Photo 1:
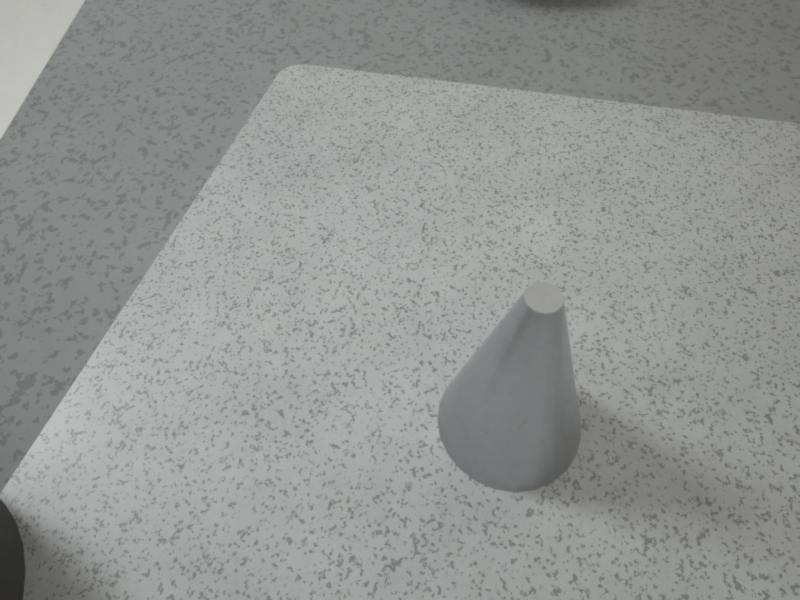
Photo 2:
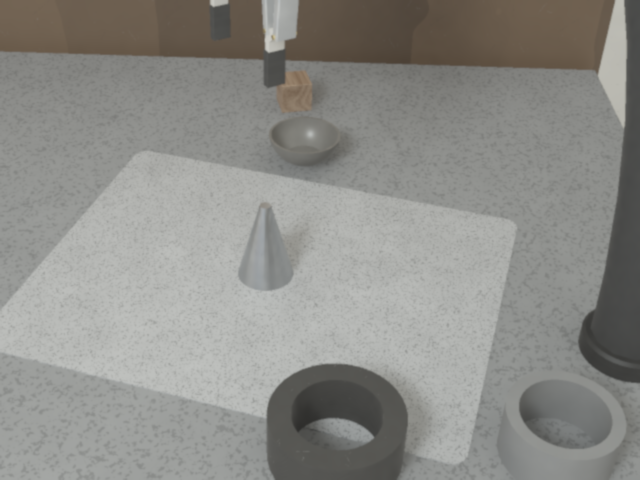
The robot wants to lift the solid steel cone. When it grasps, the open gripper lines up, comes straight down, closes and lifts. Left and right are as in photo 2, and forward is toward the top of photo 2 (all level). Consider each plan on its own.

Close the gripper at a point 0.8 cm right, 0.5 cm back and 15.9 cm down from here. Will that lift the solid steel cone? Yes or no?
No

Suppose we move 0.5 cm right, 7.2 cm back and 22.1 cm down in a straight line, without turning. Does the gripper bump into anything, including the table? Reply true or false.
true

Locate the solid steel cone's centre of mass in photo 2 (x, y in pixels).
[265, 253]

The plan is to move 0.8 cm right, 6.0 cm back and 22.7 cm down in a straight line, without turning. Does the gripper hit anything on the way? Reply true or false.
true

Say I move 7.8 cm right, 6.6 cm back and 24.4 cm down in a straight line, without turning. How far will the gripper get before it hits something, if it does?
About 23.3 cm
